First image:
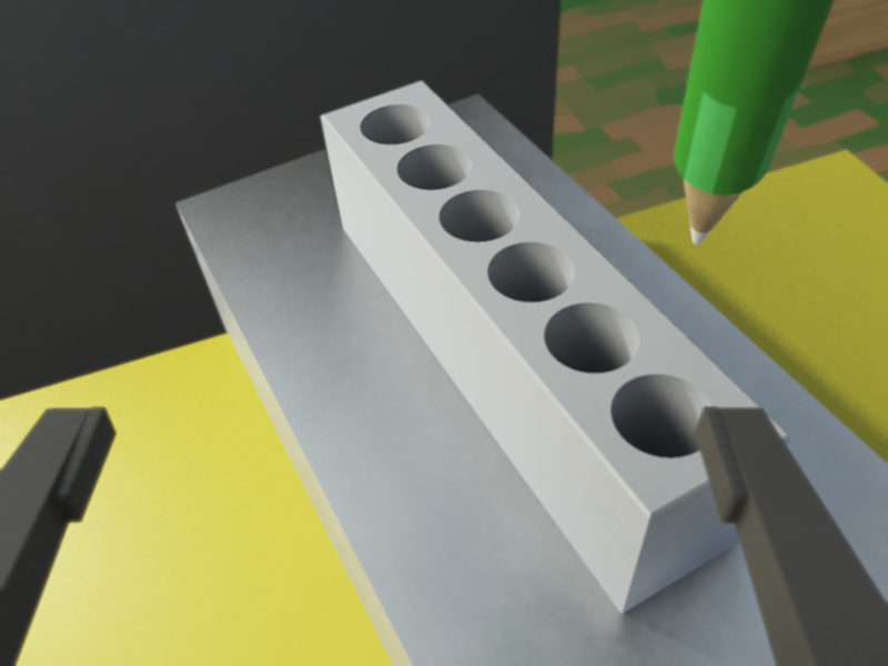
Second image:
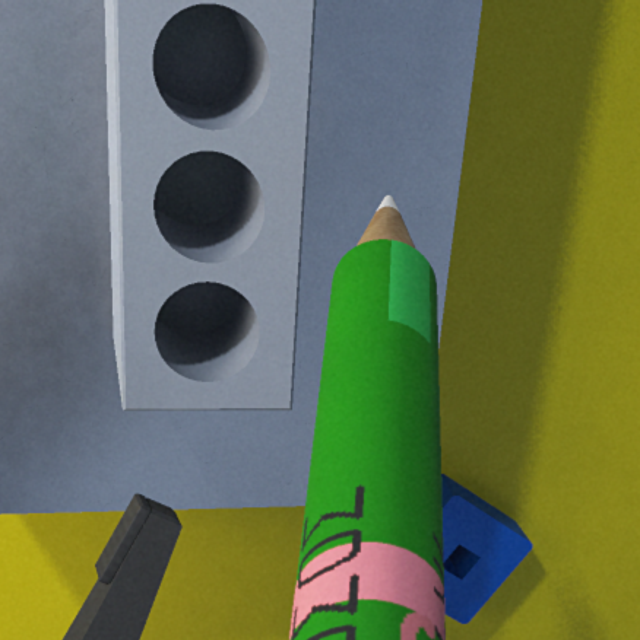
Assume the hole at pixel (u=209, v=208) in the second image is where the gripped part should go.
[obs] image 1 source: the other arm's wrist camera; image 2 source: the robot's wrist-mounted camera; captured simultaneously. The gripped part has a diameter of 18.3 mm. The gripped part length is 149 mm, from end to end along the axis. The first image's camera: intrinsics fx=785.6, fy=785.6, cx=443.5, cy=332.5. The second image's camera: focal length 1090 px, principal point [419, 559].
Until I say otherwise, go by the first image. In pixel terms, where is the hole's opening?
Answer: [591, 336]
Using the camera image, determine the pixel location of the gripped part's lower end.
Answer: [697, 241]
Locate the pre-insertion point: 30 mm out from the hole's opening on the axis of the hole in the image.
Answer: [603, 239]
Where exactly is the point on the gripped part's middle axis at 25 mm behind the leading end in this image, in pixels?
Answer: [713, 183]
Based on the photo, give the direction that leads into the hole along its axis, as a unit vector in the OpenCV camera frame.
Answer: [0.06, 0.66, 0.75]
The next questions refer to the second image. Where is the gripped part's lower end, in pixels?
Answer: [388, 199]
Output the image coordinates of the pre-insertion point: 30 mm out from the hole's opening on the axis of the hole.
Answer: [229, 248]
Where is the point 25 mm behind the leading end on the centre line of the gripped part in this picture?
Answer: [385, 260]
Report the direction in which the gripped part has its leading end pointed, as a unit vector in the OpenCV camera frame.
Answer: [0.00, -0.68, 0.73]
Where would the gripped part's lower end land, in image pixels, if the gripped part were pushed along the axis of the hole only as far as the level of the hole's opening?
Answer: [377, 190]
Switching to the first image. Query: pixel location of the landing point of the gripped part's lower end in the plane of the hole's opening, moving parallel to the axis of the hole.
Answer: [690, 268]
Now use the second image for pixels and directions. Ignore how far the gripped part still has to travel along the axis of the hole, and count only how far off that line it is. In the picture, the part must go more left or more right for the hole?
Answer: More left
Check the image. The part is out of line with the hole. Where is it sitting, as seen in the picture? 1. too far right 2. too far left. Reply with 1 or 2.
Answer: 1
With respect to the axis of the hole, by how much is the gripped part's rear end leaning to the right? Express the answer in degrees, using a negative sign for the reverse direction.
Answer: -16
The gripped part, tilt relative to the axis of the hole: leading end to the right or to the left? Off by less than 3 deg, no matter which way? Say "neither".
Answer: right
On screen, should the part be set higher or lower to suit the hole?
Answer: lower
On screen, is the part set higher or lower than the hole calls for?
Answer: higher
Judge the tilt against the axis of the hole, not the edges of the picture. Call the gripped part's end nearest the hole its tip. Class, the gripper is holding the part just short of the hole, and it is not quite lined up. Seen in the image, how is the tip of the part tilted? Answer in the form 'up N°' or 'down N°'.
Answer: up 12°
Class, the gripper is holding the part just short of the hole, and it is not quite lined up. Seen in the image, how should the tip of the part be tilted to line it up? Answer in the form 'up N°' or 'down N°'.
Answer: down 12°
